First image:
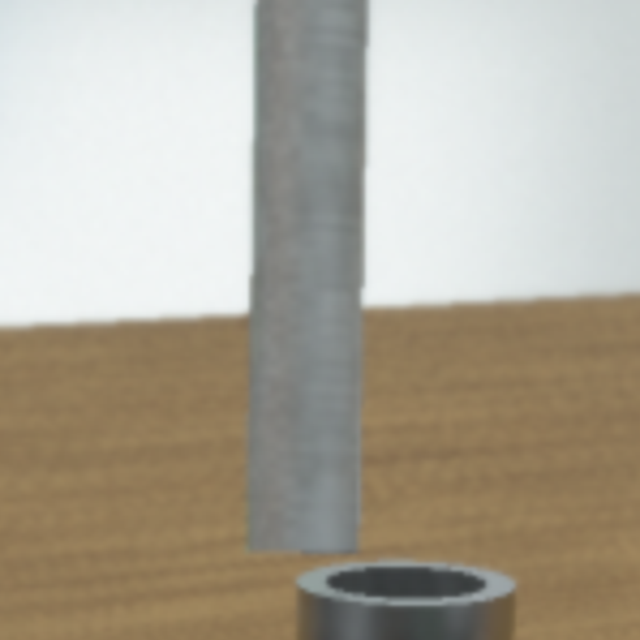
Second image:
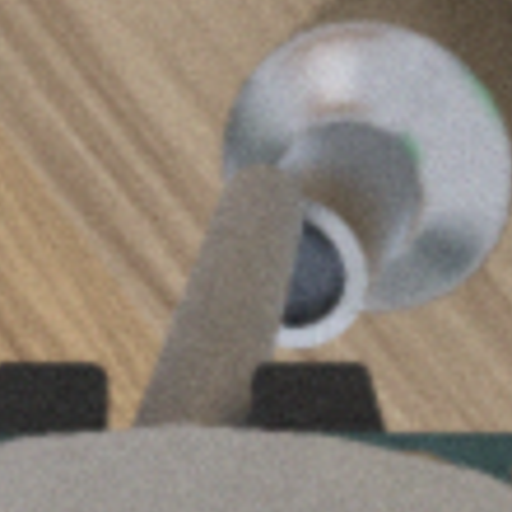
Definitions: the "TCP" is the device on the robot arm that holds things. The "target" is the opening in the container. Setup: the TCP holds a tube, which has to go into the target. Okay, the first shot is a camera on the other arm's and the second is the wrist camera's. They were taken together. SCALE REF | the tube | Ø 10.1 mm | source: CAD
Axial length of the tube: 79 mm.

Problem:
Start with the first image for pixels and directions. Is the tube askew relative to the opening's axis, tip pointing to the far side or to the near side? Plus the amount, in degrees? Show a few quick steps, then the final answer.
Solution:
If it were straight, the tube would be seen about 79° from end-on
It's seen about 91° from end-on
Its tail end leans 91 - 79 = 12° to the far side, so its tip points to the near side
So: 12 degrees to the near side
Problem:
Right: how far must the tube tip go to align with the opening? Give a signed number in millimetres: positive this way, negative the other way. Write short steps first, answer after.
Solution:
Tip at (302, 552), opening at (406, 582)
Gap along the axis ≈ 2.9 mm
Pushed straight in, it lands at (302, 584)
Its miss has a component of 103.9 px left
Scale that way ≈ 11.21 px/mm
Offset = 103.9 / 11.21 = 9.3 mm
So: +9.3
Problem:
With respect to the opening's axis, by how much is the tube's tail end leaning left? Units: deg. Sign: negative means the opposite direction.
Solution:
0
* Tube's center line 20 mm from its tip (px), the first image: (306, 325)
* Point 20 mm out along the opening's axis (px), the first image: (411, 358)
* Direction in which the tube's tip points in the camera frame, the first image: [-0.02, 1.00, 0.05]
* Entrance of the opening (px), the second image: (287, 272)
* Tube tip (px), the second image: (262, 206)
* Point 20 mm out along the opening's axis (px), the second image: (236, 340)
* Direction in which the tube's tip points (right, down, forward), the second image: [0.14, -0.45, 0.88]
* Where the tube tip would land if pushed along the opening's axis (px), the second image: (269, 198)
